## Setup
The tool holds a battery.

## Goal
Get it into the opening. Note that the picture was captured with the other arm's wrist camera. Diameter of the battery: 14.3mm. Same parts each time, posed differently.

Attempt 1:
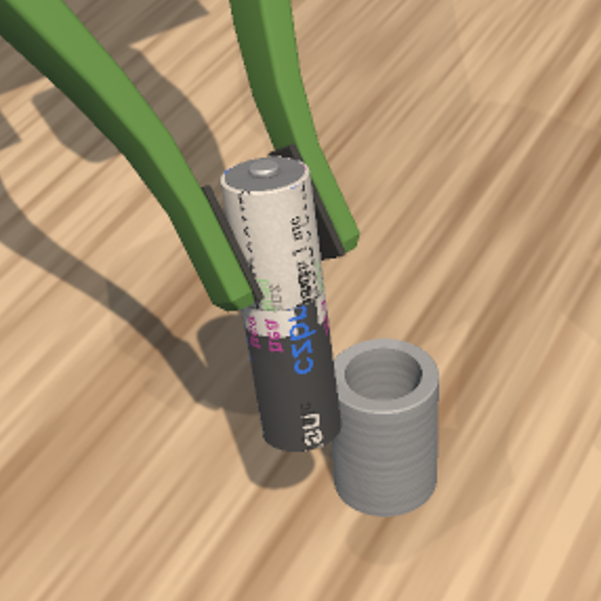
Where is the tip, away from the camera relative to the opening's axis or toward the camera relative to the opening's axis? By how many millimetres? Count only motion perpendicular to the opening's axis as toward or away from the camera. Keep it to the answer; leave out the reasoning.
toward, 19.6 mm
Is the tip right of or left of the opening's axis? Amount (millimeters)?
left, 15.6 mm
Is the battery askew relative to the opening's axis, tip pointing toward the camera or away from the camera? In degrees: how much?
toward, 11 deg
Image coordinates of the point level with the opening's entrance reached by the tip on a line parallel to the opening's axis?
(303, 449)
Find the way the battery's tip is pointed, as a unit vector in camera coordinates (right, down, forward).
[0.06, 0.83, 0.56]

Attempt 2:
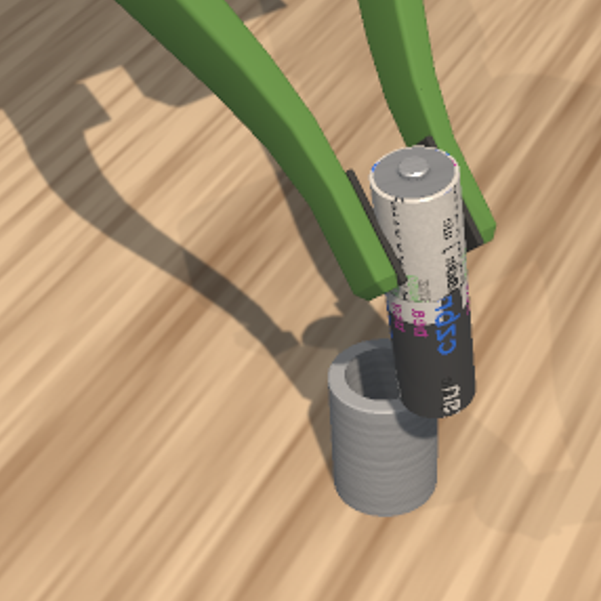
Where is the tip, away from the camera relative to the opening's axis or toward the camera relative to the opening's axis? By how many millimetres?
toward, 12.4 mm
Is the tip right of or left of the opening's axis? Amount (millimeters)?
right, 10.2 mm
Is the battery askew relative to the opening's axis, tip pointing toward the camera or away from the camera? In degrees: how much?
away, 3 deg
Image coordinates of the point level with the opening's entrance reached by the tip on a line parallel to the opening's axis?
(436, 418)
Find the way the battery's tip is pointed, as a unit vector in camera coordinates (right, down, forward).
[0.07, 0.67, 0.73]

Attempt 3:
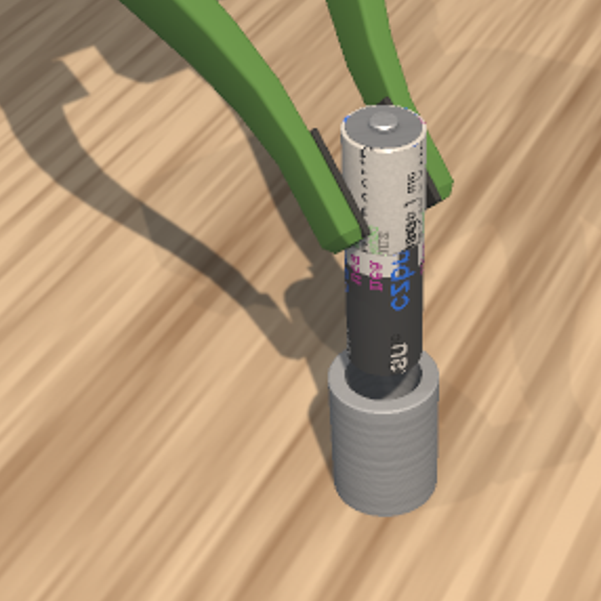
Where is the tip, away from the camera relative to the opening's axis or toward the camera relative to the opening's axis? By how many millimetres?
0.0 mm
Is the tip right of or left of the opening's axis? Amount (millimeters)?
right, 0.3 mm
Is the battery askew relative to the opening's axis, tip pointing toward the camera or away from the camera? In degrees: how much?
0 deg
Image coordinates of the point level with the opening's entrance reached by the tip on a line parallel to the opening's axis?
(385, 373)
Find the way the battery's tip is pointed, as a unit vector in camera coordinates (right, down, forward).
[-0.03, 0.72, 0.70]

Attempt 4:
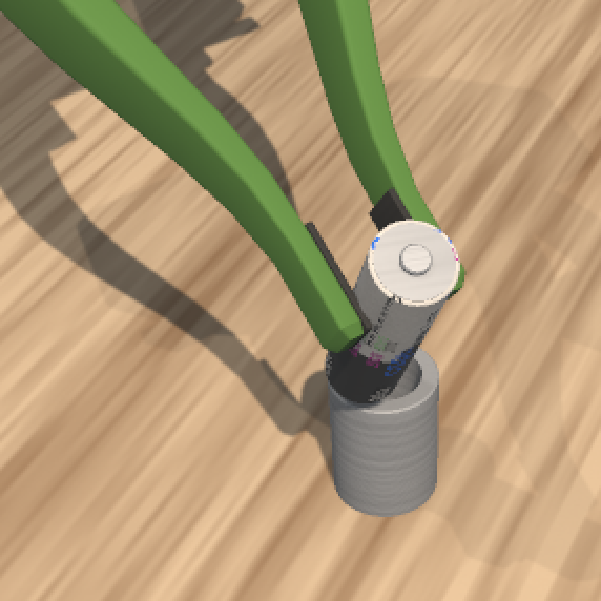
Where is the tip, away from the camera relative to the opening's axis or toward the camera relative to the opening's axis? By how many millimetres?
toward, 6.3 mm
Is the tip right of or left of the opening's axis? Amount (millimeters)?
left, 3.9 mm
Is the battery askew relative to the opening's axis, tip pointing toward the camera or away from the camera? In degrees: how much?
away, 29 deg
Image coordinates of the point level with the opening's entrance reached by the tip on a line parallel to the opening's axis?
(363, 396)
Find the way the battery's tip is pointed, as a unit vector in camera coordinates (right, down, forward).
[-0.21, 0.29, 0.93]

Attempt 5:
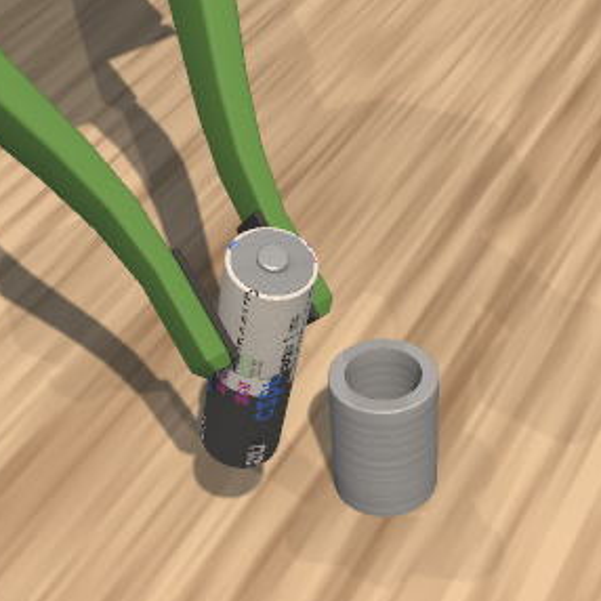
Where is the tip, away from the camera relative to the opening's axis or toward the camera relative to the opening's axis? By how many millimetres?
toward, 16.3 mm
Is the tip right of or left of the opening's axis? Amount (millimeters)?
left, 27.6 mm
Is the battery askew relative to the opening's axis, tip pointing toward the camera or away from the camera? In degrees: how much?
away, 13 deg
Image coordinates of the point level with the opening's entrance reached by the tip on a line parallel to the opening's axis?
(241, 443)
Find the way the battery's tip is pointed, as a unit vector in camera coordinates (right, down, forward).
[-0.22, 0.55, 0.81]

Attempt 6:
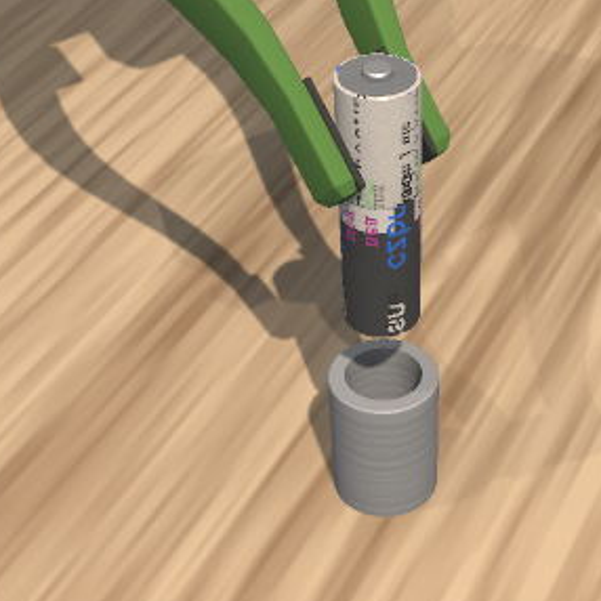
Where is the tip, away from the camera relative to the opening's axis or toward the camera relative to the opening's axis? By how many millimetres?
0.0 mm
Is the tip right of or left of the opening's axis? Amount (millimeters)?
0.0 mm
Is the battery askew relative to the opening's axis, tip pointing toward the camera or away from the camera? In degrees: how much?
0 deg
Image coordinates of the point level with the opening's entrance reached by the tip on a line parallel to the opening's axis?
(383, 373)
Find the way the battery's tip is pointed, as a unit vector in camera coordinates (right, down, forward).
[-0.01, 0.72, 0.70]

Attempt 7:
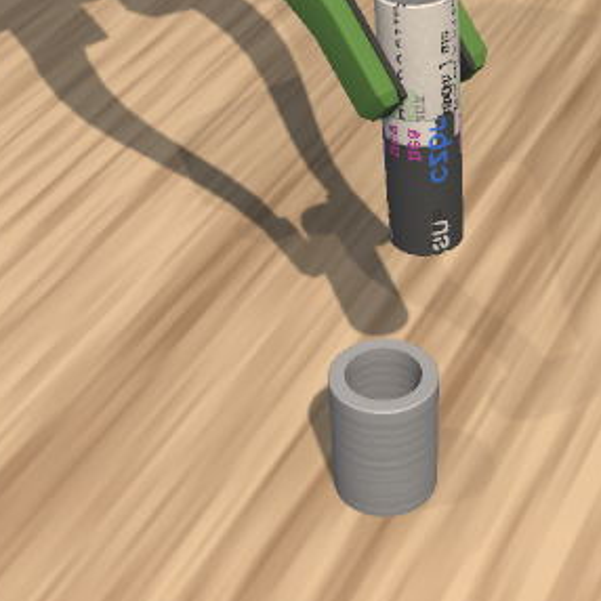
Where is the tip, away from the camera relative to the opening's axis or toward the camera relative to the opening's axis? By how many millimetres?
away, 16.7 mm
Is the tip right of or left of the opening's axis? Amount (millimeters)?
right, 8.5 mm
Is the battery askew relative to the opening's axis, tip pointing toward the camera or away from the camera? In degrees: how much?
toward, 3 deg
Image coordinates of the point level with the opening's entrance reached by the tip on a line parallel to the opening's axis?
(425, 318)
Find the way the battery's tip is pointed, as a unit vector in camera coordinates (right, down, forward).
[0.03, 0.75, 0.66]

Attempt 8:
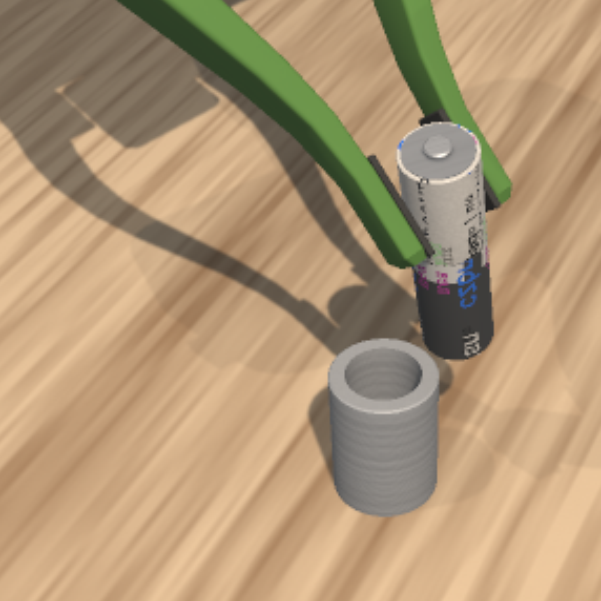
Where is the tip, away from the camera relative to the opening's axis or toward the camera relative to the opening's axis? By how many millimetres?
away, 9.3 mm
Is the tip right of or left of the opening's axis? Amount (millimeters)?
right, 14.6 mm
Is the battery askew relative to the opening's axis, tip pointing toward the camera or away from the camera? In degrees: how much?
away, 12 deg
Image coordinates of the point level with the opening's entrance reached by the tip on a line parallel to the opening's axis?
(457, 342)
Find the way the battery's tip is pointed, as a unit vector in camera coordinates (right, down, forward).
[0.08, 0.56, 0.83]
